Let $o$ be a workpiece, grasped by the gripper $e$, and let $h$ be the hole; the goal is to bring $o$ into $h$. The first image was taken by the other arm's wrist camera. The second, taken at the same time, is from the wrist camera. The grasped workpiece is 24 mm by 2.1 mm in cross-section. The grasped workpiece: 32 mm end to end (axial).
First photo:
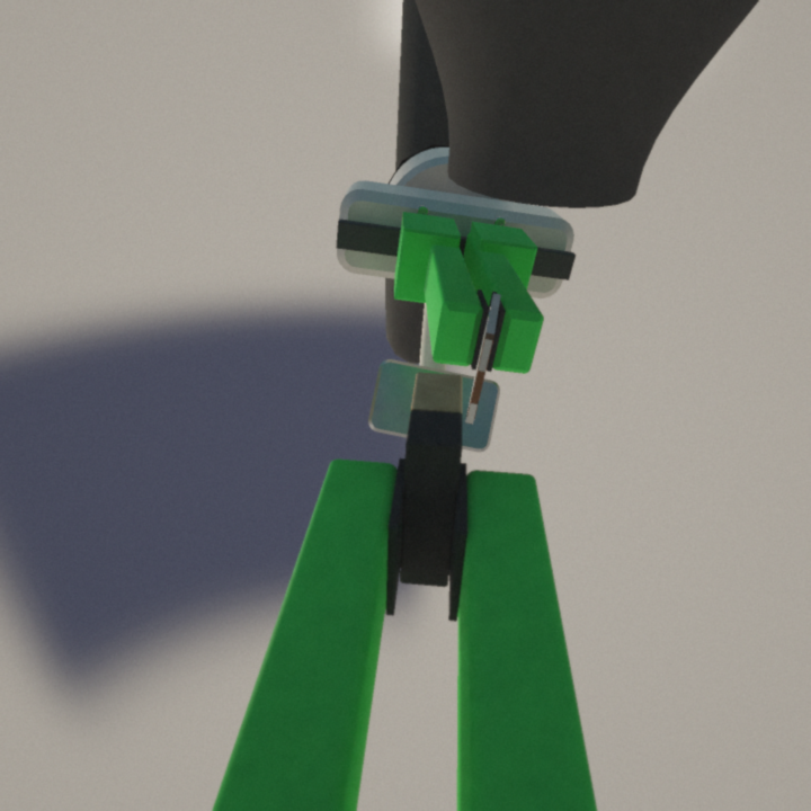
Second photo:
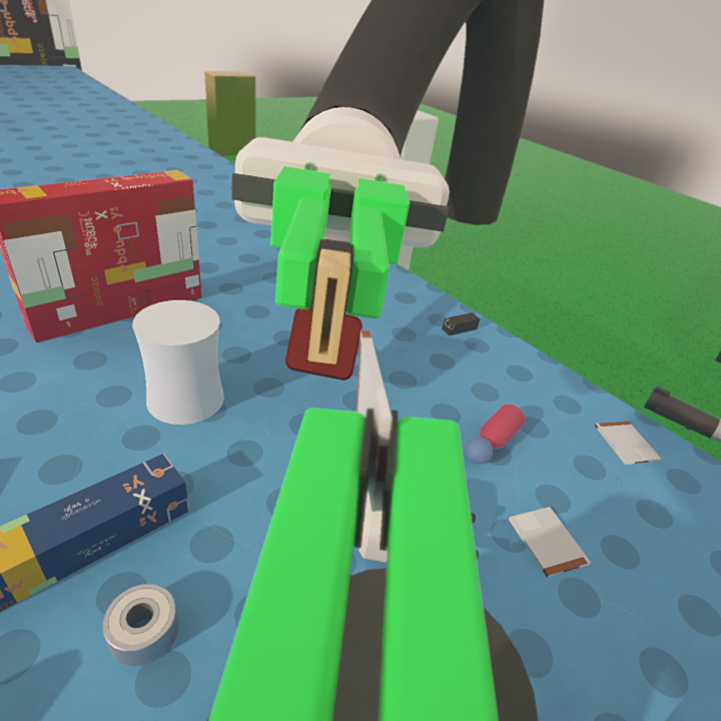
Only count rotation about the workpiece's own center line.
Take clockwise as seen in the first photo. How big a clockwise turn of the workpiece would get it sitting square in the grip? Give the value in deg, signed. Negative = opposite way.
0
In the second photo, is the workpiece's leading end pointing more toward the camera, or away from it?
Away
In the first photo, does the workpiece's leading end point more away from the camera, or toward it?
Toward
